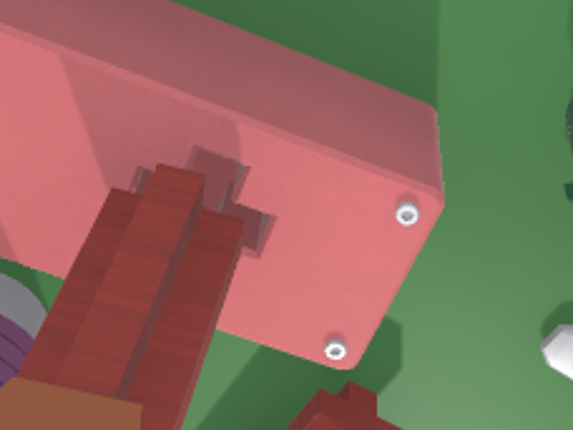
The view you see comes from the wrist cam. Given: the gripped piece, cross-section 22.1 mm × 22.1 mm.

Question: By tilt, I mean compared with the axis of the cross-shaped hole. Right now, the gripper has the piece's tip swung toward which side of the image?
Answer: Right
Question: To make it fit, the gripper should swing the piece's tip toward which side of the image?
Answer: Left
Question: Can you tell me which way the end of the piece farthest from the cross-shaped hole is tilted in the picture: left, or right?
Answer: Left
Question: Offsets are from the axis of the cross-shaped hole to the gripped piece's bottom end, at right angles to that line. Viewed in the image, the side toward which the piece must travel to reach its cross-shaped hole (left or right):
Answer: Right
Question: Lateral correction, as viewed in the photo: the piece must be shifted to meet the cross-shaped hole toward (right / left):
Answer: Right
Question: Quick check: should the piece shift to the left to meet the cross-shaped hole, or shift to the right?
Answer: It should shift to the right.
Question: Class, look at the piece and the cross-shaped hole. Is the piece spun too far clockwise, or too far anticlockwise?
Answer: anticlockwise
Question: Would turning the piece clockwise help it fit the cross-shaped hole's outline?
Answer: Yes.
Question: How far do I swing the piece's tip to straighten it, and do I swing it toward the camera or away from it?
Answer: 9.9°, away from the camera
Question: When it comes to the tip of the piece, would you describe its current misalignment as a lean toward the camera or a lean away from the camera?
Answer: Toward
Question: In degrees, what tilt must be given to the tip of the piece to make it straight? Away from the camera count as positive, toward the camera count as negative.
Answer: +9.9°
